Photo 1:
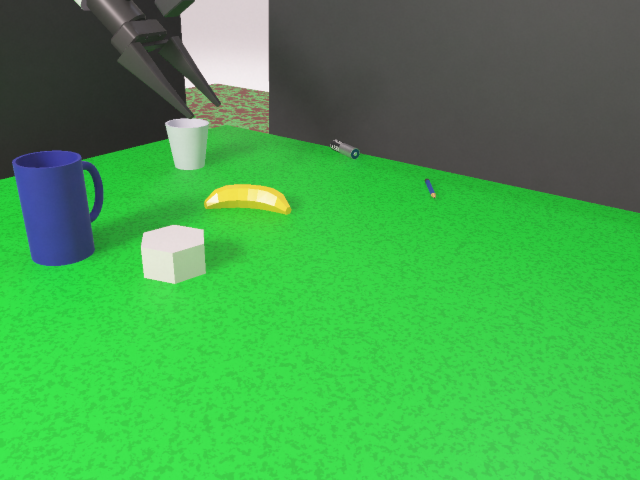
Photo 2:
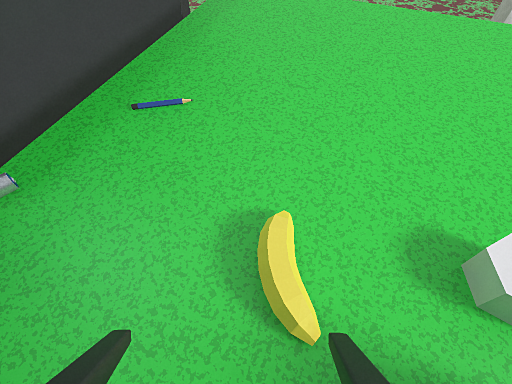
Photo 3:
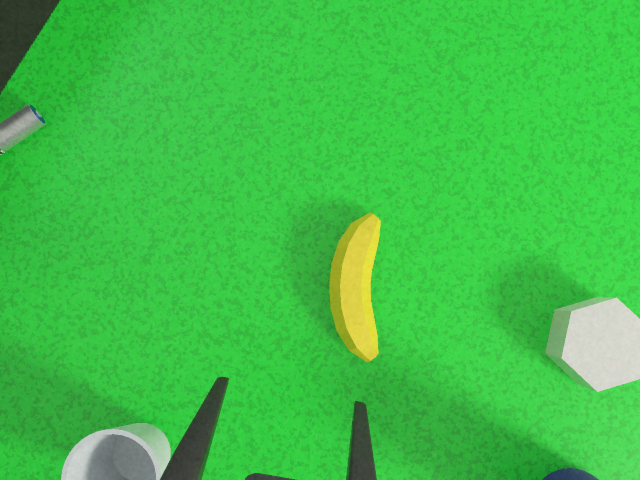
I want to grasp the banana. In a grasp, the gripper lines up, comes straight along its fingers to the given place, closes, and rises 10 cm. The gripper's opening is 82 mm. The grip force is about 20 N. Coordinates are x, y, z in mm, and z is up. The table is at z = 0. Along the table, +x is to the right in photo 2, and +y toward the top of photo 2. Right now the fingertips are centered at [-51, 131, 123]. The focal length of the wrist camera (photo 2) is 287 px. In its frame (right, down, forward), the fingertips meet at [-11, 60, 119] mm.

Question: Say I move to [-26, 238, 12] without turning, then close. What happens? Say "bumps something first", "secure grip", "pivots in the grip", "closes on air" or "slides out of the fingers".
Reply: secure grip

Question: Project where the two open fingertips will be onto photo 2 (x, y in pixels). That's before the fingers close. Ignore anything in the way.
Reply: [225, 235] and [312, 236]
